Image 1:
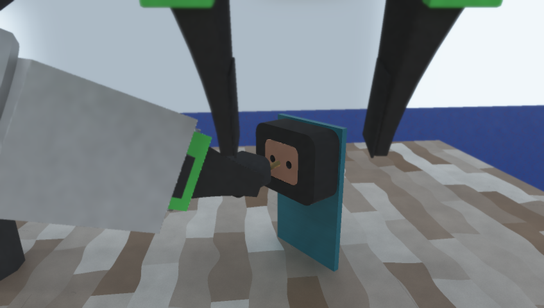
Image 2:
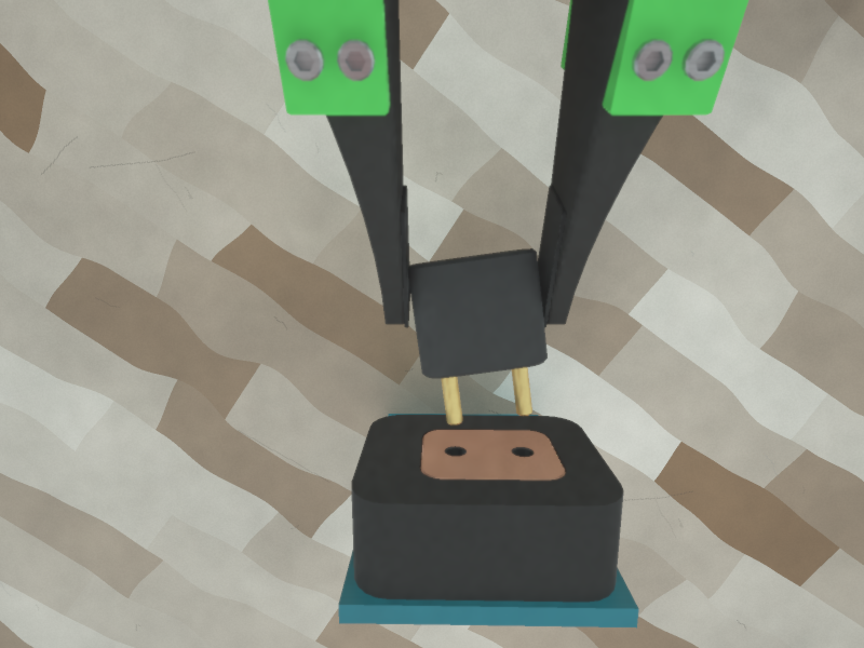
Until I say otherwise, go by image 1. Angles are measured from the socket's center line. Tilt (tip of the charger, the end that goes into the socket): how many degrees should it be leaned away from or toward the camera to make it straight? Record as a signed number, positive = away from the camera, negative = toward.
-6°

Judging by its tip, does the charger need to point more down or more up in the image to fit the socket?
down

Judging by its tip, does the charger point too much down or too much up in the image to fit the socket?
up

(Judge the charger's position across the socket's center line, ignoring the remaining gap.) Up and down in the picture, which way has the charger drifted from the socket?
Up

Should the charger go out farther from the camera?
Yes
